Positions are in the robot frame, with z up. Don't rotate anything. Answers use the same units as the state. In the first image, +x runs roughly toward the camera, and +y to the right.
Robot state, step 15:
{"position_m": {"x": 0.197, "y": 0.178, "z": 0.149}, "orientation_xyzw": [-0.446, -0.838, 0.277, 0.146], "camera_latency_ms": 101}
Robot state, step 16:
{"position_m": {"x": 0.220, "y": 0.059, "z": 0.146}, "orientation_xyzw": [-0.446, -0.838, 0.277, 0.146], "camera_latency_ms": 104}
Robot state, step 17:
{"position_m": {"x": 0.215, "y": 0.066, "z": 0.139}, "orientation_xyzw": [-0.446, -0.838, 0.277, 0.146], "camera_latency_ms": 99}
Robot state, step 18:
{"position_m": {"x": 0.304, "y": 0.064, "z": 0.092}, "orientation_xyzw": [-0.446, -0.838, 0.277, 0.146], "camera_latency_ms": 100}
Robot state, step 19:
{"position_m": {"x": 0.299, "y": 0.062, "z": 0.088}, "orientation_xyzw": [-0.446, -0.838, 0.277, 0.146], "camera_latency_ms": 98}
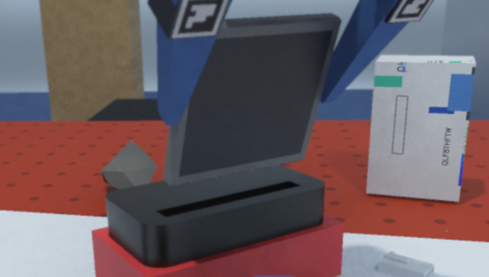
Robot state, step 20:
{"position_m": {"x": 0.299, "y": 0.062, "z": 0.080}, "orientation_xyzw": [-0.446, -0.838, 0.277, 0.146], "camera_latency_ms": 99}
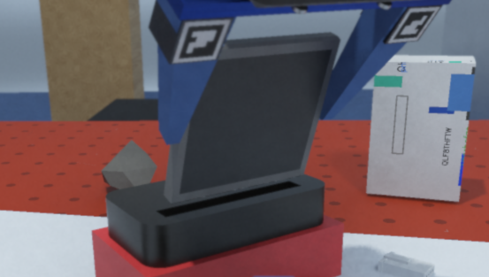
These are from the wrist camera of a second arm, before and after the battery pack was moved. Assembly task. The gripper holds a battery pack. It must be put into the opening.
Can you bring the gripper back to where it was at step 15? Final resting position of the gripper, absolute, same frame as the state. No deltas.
{"x": 0.197, "y": 0.178, "z": 0.149}
